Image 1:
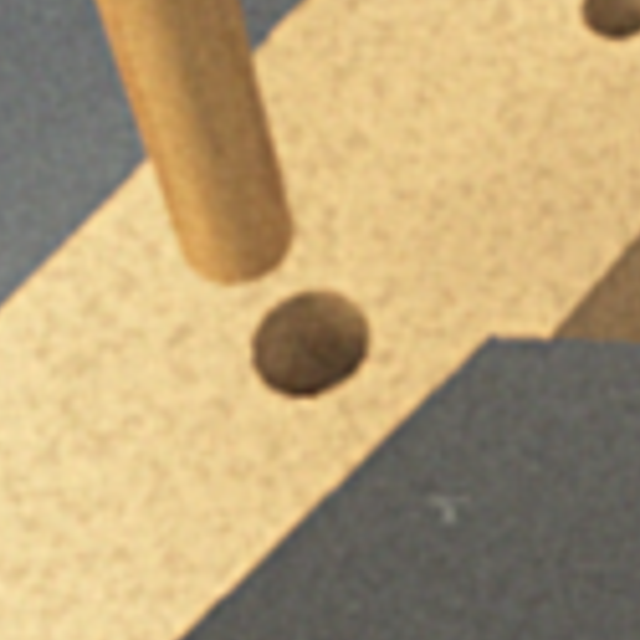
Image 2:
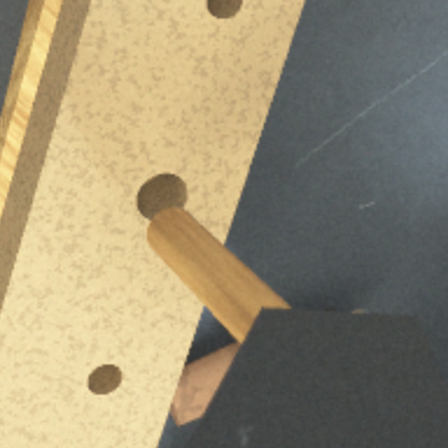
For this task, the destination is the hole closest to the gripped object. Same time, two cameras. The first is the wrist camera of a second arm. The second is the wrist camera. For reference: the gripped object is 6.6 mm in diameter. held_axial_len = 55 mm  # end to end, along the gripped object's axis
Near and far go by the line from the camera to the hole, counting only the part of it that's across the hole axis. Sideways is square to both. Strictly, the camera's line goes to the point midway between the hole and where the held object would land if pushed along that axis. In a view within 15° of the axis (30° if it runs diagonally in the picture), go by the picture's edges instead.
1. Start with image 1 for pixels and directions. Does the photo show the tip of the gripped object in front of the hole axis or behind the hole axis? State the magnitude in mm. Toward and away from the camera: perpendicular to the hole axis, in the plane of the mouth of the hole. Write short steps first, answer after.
Image 1: tip at (238, 239), hole at (310, 343)
Image 2: tip at (168, 229), hole at (162, 197)
Let g be the gap along the axis, d the offset away from image 1's camera, and s the offset to the right in image 1
s ≈ -0.9 mm
In image 1 it looks 7.1 mm out along the axis: 0.51 g + 0.86 d = 7.1
In image 2 it looks 4.0 mm out along the axis: 0.51 g - 0.8 d - 0.32 s = 4.0
Solving: g = 10.5 mm, d = 2.0 mm
=> behind, 2.0 mm
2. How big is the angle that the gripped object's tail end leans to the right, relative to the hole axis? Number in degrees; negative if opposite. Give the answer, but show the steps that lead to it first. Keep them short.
Tip at (238, 239)
20 mm back along its center line: (179, 37)
If it were straight, that would be at (132, 45)
The difference has a component of 45.7 px to the right
At about 20.21 px/mm, that's 45.7 / 20.21 = 2.3 mm
Its tail end leans asin(2.3 / 20) = 7° that way, so its tip points to the left
=> +7
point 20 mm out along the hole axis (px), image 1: (220, 174)
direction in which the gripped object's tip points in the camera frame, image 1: [-0.01, 0.53, 0.85]
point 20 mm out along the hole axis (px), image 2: (206, 265)
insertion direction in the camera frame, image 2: [-0.43, -0.33, 0.84]
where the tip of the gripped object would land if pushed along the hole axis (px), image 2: (147, 195)
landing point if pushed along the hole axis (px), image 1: (284, 324)
